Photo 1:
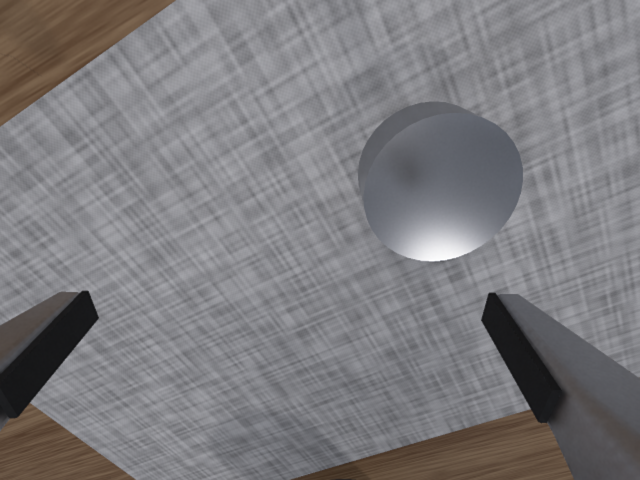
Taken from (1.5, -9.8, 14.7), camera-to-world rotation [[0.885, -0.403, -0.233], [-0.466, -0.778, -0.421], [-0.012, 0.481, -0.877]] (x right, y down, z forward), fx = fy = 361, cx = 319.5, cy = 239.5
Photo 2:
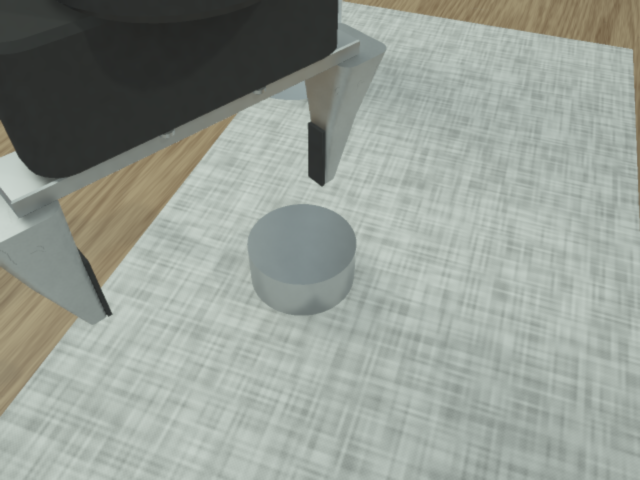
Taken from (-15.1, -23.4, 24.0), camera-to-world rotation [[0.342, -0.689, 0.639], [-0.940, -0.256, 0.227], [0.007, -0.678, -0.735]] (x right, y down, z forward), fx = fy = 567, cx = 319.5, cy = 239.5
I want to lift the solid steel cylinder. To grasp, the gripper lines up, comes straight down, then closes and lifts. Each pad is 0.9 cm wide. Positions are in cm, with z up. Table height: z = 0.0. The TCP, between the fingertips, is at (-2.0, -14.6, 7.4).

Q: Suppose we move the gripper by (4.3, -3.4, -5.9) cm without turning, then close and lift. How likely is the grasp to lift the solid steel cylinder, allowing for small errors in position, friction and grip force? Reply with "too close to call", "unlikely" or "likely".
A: too close to call

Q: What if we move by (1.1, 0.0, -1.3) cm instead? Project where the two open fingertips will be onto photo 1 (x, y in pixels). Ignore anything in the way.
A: (149, 260) and (503, 261)

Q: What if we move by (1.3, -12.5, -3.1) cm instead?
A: (345, 438) and (559, 440)

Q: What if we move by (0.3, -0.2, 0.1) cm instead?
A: (104, 308) and (498, 310)

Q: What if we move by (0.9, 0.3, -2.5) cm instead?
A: (154, 235) and (479, 236)
